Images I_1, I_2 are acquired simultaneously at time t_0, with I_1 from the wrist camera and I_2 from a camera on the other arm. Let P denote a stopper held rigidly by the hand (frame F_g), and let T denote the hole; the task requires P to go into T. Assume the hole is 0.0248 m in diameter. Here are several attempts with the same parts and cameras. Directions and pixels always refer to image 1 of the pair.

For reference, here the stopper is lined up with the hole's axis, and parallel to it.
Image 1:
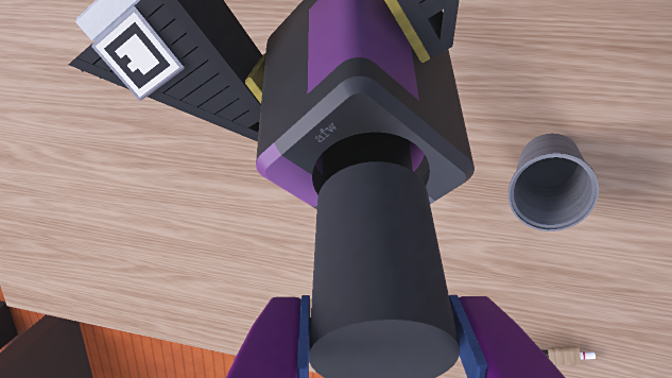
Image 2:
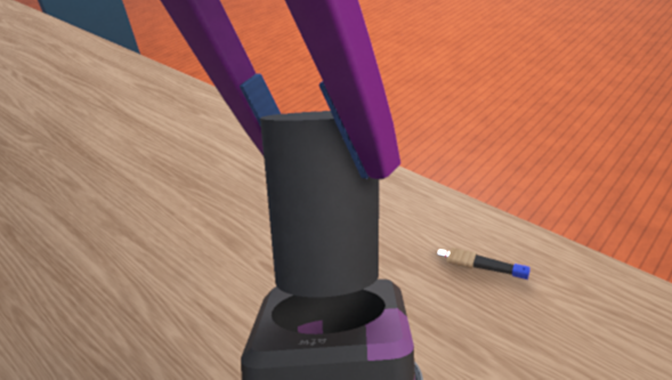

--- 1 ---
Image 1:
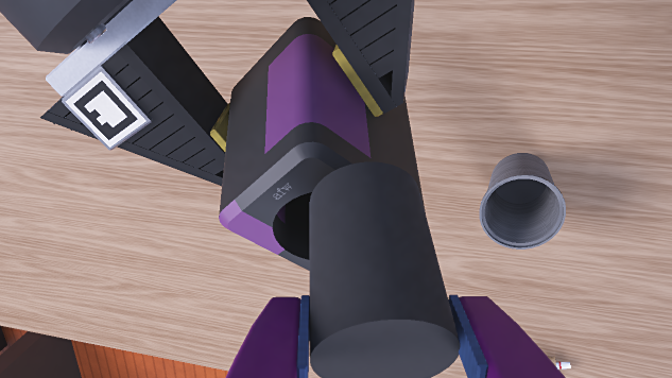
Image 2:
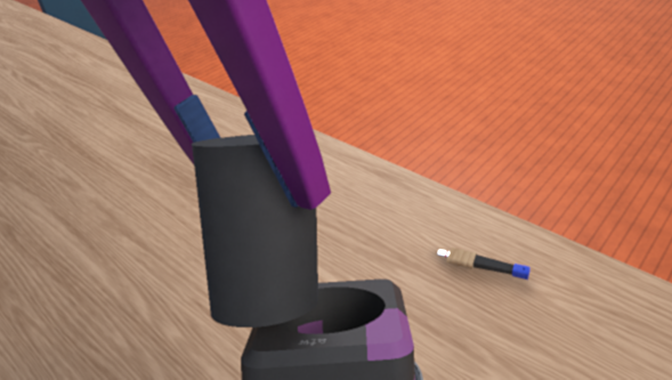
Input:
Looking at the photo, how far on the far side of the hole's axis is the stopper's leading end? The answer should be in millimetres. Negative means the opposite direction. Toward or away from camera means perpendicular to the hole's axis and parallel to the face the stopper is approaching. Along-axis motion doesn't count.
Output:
-10.7
